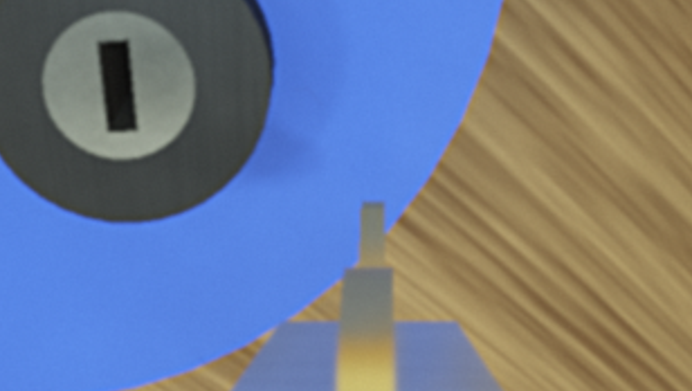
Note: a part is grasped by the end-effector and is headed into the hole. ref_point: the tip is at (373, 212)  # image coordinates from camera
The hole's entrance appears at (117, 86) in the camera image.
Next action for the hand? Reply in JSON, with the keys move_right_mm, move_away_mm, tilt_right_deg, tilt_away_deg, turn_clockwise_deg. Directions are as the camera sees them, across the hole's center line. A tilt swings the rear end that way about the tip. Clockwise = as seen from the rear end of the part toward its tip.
{"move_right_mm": -25.1, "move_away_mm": -8.0, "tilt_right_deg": 4, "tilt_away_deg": -1, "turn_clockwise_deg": 1}
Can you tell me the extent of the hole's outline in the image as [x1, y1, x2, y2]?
[97, 39, 138, 132]
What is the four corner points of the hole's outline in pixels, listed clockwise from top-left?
(97, 41), (129, 39), (138, 131), (107, 132)
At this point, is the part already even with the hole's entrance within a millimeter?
yes
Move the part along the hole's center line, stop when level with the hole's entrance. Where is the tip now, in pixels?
(373, 211)
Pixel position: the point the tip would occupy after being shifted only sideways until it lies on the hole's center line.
(117, 87)
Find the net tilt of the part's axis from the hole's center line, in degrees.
3.6
